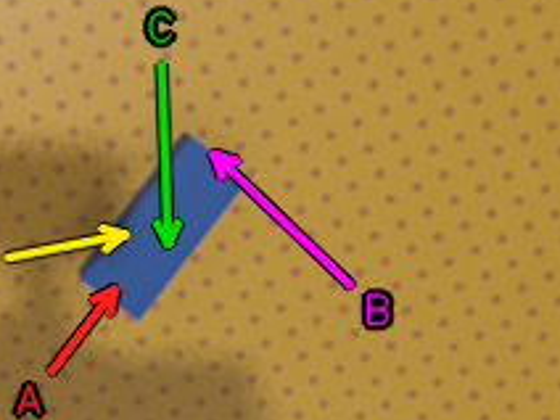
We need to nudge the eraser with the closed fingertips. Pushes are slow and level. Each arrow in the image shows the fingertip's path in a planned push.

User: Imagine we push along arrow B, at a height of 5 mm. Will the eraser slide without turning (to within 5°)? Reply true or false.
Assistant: false
